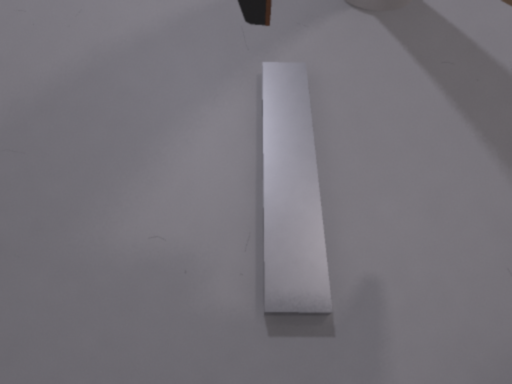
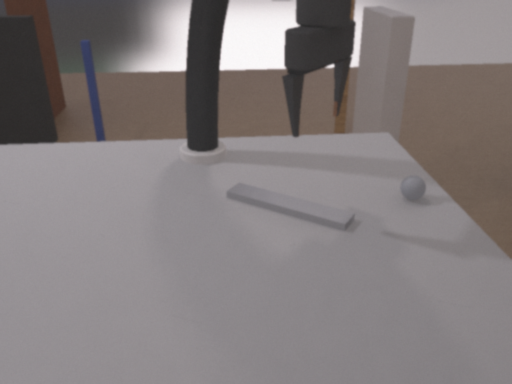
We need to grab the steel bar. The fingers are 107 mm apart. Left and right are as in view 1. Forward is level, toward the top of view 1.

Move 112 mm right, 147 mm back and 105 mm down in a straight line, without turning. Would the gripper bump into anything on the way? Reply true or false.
false
